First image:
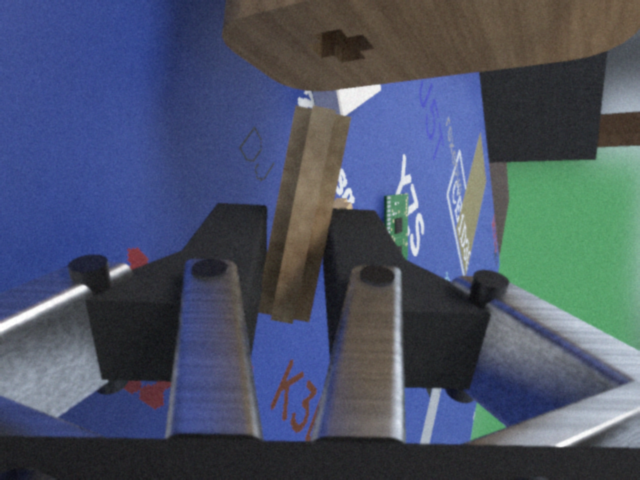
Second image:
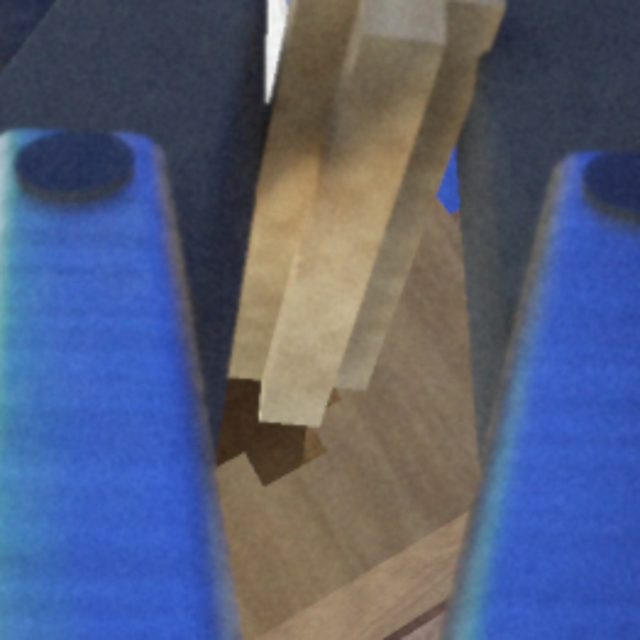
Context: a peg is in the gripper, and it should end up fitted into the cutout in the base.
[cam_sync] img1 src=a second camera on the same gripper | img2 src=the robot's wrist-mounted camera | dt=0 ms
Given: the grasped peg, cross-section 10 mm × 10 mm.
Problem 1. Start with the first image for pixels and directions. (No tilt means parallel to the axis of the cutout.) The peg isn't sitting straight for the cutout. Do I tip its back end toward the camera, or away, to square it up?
Toward

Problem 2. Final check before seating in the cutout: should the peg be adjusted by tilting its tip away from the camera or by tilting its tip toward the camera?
It should be adjusted by tilting its tip 8° away from the camera.

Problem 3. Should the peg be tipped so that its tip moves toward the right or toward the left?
Its tip should move toward the left.

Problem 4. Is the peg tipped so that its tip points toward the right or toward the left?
Its tip points toward the right.

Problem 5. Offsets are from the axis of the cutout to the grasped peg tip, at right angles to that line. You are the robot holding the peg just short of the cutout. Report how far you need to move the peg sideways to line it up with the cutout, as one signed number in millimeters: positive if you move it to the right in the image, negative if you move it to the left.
+2 mm

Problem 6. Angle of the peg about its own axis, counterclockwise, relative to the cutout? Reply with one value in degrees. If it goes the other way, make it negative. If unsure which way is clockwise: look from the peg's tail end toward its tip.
-33

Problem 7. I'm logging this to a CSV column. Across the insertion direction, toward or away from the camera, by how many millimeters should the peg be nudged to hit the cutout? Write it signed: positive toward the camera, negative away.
-2

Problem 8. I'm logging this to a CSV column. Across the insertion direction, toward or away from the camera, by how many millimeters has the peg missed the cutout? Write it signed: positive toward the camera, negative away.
2

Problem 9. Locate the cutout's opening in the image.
(340, 46)

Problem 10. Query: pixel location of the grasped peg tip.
(323, 113)

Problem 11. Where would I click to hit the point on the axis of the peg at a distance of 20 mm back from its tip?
(301, 222)

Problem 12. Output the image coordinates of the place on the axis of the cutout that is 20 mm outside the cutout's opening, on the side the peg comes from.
(331, 153)

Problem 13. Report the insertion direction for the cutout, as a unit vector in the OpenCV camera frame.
[0.09, -0.99, 0.06]

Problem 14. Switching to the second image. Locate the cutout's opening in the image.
(259, 405)

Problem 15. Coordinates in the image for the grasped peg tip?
(293, 356)

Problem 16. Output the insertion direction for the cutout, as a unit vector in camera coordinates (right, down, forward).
[-0.12, 0.56, 0.82]

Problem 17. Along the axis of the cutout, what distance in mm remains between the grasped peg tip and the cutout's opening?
13 mm

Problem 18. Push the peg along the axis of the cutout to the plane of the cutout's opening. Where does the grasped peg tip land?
(286, 426)

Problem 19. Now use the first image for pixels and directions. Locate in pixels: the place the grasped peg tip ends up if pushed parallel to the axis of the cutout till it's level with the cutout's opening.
(329, 41)
